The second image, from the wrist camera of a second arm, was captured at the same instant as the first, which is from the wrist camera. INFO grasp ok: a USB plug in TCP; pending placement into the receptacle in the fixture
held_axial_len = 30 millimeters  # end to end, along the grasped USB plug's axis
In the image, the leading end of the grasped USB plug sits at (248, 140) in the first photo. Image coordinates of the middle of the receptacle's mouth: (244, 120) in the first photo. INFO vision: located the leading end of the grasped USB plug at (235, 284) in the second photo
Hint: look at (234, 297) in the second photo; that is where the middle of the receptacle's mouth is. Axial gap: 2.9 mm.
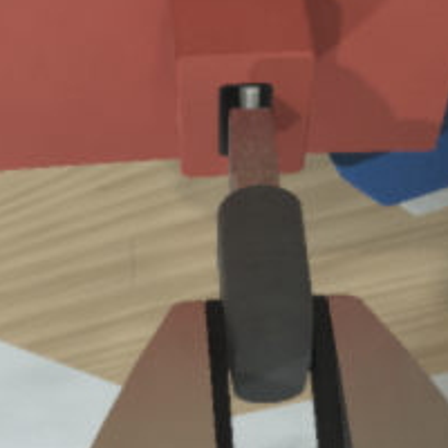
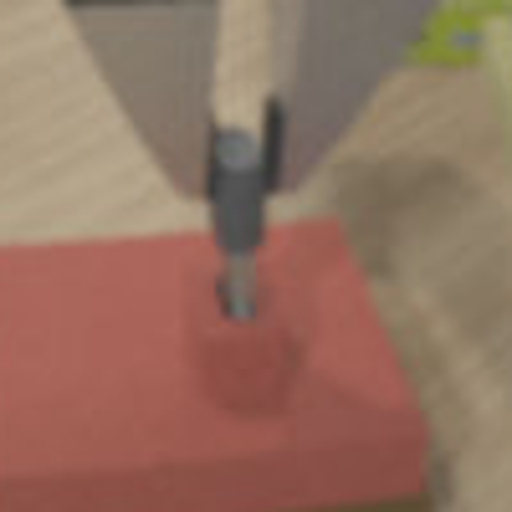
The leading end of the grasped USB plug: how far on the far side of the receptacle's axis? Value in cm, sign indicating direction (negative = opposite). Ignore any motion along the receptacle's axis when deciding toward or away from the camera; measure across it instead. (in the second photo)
0.01
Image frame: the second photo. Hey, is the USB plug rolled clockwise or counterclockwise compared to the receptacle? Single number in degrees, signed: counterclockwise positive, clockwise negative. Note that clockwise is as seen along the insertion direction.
-0.4
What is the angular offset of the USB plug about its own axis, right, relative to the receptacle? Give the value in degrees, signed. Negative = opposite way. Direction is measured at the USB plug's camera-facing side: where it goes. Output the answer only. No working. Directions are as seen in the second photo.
-0.4
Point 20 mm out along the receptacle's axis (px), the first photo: (261, 270)
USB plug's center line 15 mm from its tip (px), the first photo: (260, 251)
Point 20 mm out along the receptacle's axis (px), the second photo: (236, 208)
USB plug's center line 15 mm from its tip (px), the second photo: (236, 216)
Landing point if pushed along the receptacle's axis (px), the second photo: (235, 296)
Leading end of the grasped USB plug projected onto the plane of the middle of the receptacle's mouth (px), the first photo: (245, 120)
